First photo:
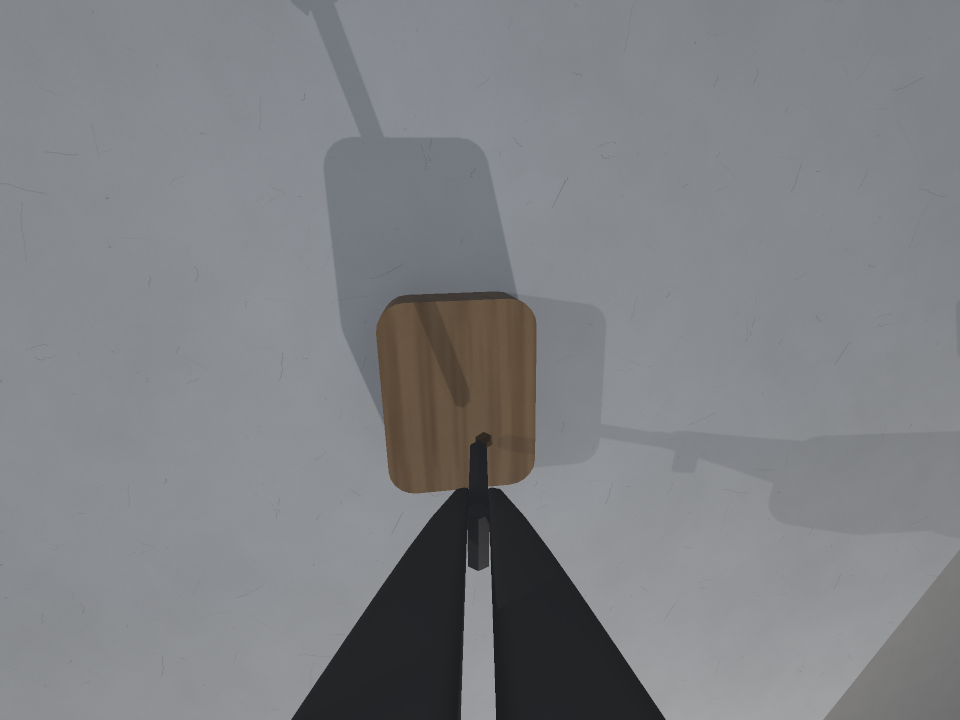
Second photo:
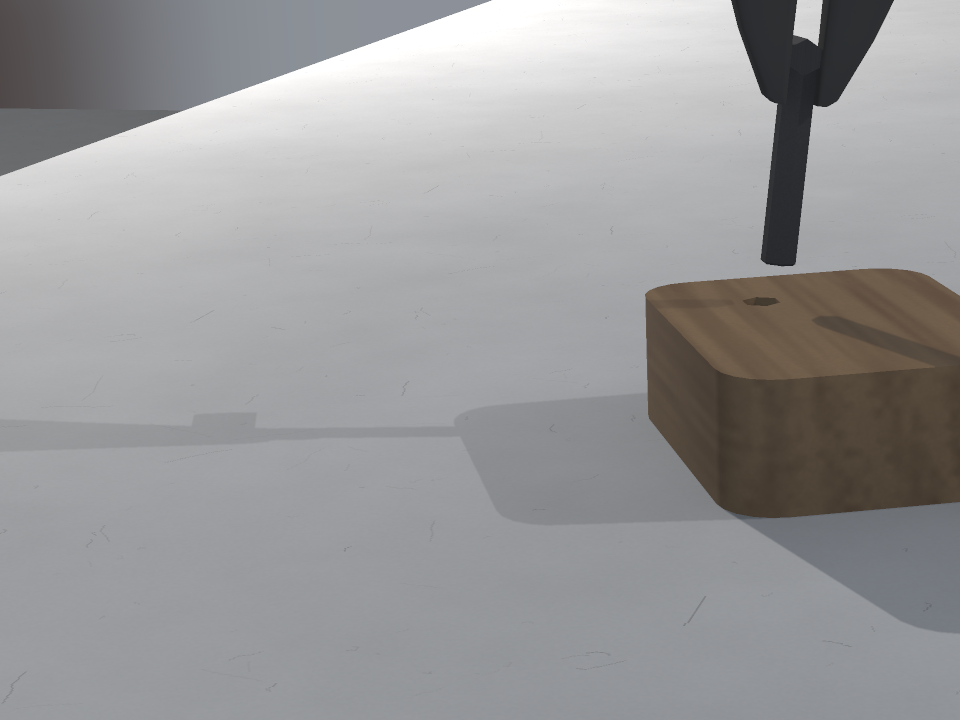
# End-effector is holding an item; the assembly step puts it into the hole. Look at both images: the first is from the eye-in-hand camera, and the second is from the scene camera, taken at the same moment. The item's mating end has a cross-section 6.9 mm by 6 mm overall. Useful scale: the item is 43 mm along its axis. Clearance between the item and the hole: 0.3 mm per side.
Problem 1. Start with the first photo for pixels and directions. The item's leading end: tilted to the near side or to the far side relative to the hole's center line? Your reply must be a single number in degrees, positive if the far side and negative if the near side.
0

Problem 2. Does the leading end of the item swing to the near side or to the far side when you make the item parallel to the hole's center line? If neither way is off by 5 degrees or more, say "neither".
neither

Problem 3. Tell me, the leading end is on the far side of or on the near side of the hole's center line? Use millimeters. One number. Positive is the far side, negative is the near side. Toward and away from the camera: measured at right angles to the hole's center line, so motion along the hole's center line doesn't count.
-2

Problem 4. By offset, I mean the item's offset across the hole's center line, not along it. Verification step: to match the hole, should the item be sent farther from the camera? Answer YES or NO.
YES

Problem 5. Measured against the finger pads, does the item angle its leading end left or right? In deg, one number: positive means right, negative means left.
0

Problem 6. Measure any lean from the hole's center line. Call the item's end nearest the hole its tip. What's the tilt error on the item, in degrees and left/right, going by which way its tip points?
8° right

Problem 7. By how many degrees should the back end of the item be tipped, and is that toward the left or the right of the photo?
8°, toward the right.

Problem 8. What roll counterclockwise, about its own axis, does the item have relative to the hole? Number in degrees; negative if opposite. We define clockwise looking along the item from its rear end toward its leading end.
-1
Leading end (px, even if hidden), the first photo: (478, 448)
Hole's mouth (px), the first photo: (483, 440)
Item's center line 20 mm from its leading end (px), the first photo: (478, 479)
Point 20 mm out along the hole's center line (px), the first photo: (492, 467)
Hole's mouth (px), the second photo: (761, 301)
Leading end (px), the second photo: (777, 263)
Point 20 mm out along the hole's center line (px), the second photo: (760, 199)
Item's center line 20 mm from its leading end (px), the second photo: (789, 159)
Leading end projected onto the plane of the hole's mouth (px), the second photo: (778, 301)
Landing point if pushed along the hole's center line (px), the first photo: (475, 439)

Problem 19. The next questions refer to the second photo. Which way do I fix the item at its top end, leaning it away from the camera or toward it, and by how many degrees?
Toward the camera, 4°

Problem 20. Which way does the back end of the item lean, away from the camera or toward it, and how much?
Away from the camera, 4 degrees.
